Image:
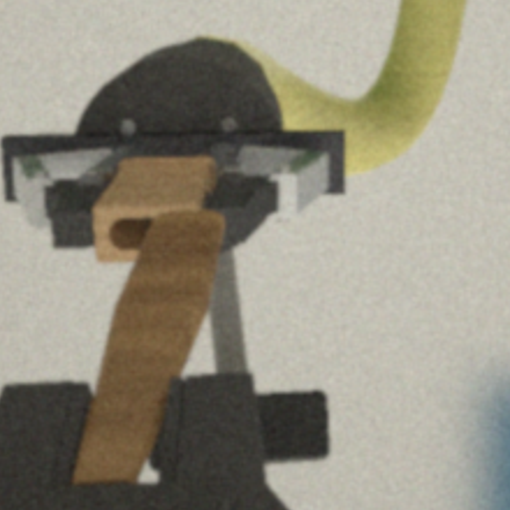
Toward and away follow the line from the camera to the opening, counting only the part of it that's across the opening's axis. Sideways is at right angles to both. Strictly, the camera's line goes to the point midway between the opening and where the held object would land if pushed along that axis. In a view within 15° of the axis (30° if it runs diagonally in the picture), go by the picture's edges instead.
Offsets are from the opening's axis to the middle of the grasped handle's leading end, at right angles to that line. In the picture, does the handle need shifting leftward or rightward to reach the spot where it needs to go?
It needs shifting leftward.

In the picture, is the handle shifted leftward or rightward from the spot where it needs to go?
It's shifted rightward.

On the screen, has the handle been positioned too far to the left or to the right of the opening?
It has been positioned too far to the right.

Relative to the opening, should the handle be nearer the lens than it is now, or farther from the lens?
Farther

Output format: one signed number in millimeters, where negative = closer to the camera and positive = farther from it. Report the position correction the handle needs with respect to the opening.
13

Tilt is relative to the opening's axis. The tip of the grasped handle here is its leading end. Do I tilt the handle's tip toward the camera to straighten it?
No.

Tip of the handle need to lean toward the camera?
No

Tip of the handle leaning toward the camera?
Yes
